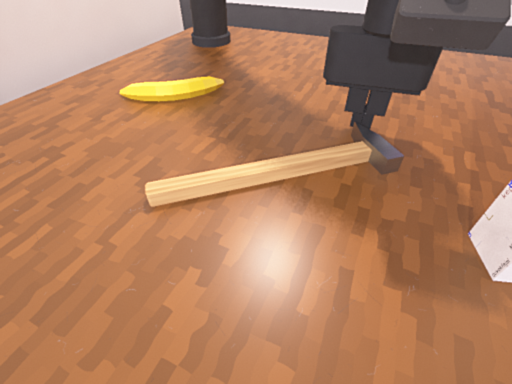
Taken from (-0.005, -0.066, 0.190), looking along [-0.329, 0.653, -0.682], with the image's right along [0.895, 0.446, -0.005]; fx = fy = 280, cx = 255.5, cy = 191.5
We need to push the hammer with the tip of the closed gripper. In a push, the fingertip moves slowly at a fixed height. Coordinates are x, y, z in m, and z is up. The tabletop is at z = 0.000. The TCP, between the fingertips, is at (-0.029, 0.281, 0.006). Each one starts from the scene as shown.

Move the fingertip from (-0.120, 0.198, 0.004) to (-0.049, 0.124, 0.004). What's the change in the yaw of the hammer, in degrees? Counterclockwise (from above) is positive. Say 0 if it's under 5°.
38

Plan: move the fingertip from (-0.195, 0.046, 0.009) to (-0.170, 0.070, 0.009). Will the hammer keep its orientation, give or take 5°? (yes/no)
yes
